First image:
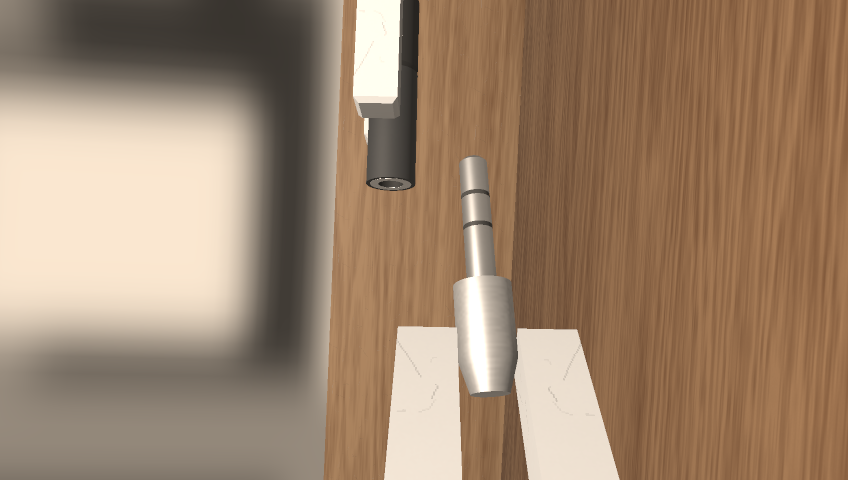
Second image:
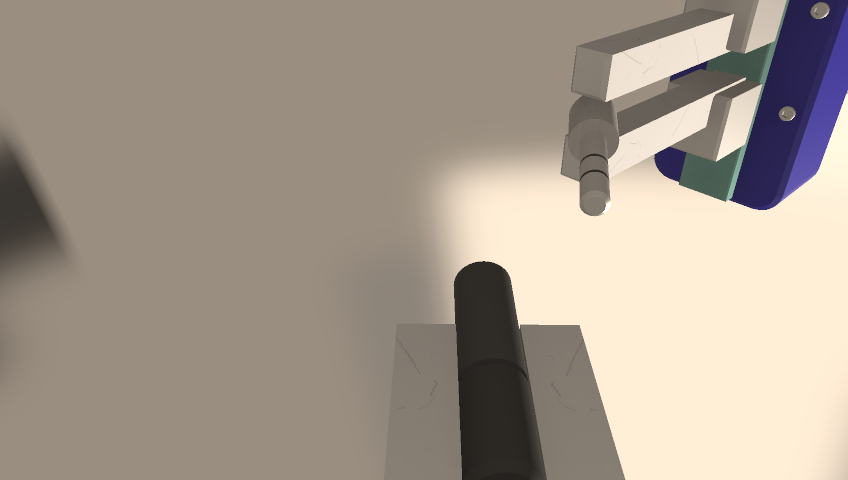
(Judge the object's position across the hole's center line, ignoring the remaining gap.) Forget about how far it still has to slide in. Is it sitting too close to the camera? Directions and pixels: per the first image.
Yes
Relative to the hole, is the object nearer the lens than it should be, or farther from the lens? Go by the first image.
Nearer
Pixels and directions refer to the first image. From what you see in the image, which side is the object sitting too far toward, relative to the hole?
The right
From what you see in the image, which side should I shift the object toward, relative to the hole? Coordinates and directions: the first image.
The left
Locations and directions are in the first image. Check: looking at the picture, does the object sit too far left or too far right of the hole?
Too far right
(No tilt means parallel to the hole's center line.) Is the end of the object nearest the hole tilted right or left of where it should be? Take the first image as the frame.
left
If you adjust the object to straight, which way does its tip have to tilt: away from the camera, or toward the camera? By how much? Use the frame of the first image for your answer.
Toward the camera, 11 degrees
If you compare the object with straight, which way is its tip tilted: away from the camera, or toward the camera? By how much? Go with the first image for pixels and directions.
Away from the camera, 11 degrees
